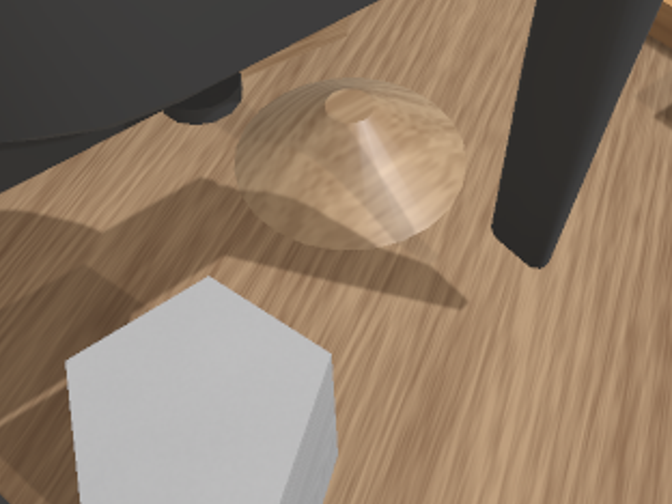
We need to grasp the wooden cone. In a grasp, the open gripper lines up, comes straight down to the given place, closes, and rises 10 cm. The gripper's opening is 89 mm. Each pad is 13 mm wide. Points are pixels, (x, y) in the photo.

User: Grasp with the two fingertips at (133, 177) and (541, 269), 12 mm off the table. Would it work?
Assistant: No
